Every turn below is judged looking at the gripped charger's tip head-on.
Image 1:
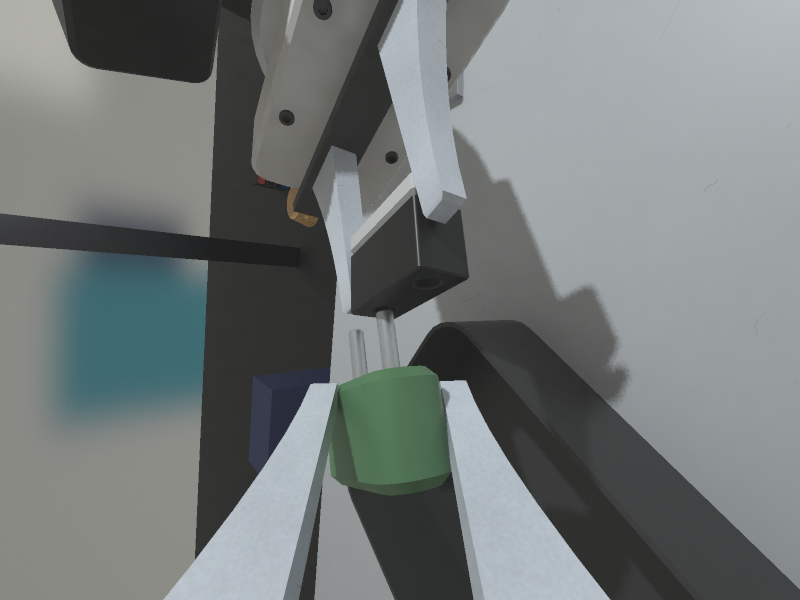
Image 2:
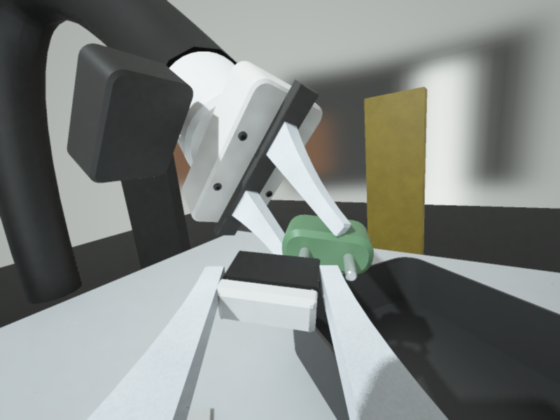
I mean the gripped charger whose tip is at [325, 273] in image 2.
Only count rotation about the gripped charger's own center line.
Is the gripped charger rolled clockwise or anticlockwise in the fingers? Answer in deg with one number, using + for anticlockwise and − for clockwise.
+28
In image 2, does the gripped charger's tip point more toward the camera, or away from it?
toward
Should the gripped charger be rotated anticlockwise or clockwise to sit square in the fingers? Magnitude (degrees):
clockwise, 28 degrees
